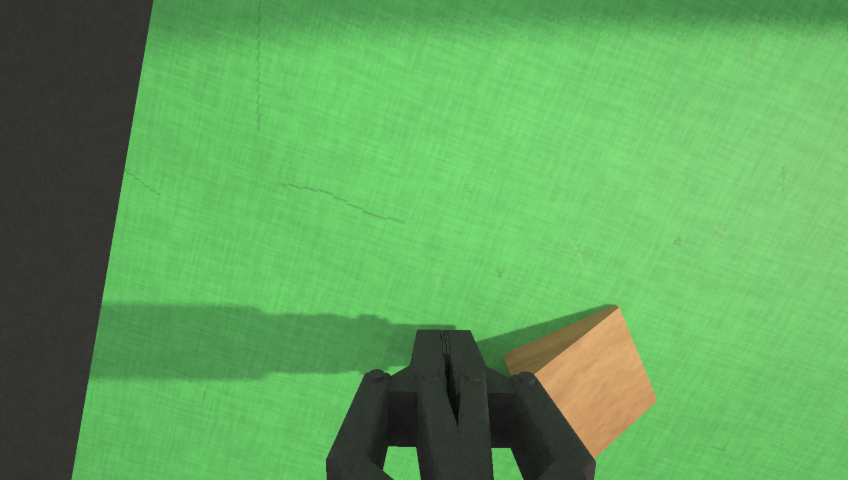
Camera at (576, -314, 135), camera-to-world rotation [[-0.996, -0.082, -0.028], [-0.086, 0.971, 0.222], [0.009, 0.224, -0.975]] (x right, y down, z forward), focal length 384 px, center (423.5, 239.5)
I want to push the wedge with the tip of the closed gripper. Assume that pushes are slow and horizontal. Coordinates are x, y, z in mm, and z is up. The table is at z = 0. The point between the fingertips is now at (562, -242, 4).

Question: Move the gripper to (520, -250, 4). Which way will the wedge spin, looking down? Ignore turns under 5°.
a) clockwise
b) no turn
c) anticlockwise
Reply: a

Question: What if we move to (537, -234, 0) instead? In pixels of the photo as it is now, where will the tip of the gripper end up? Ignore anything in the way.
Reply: (503, 369)

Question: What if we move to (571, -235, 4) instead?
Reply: (417, 365)
